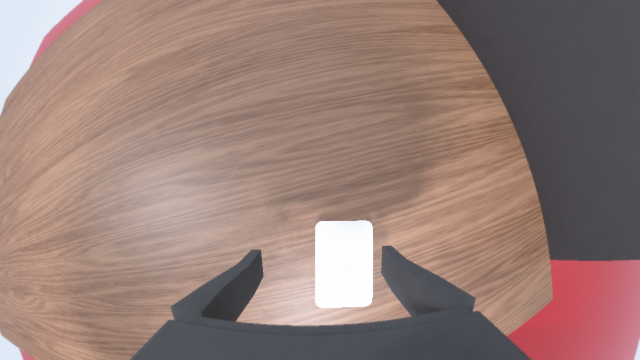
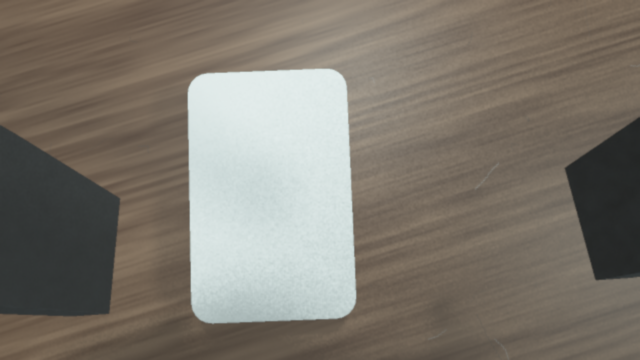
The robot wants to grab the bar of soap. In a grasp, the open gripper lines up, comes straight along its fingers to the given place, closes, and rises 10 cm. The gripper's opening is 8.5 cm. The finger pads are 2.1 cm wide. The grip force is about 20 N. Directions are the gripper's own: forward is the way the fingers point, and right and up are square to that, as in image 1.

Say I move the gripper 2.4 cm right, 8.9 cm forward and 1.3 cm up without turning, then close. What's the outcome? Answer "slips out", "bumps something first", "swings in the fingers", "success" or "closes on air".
success

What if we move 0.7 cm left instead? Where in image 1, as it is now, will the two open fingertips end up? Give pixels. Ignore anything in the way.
(252, 262) and (371, 260)

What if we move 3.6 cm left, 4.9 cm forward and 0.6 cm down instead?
(237, 248) and (328, 248)

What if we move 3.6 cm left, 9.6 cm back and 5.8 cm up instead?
(103, 198) and (346, 196)

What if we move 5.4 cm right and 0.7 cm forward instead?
(337, 259) and (443, 249)

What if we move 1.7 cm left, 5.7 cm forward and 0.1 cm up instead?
(258, 239) and (348, 238)

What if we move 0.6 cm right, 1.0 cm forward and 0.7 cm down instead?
(273, 266) and (385, 262)

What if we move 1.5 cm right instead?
(282, 263) and (401, 258)

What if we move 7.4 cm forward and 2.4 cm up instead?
(277, 212) and (363, 209)
